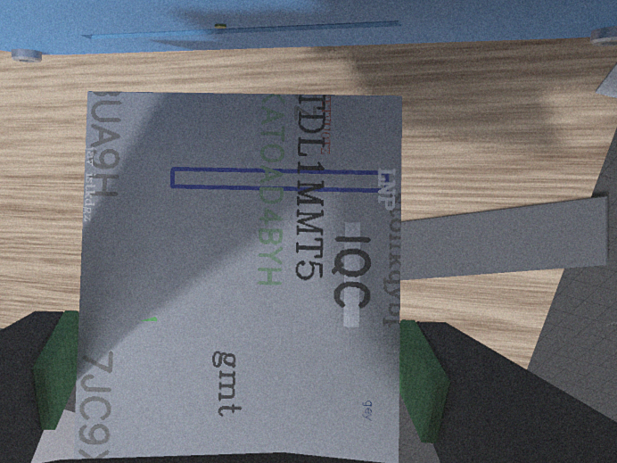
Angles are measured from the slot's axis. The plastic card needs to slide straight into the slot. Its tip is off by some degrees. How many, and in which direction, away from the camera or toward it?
15 degrees, away from the camera.
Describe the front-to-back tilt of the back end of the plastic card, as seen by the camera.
Leaning toward the camera
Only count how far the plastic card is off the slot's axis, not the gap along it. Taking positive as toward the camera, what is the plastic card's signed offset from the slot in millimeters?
+3.0 mm
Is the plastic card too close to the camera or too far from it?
Too close
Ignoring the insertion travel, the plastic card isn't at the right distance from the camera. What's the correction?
Move it farther from the camera.
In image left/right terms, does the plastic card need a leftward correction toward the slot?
Yes
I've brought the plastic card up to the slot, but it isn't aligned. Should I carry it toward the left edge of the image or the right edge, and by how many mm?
The left edge, 2.9 mm
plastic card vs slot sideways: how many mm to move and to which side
2.9 mm, left
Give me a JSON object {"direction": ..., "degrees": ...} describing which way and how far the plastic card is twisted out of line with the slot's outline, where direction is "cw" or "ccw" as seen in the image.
{"direction": "cw", "degrees": 17}
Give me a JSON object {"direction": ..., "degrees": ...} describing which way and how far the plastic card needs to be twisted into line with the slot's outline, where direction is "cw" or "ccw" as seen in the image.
{"direction": "ccw", "degrees": 17}
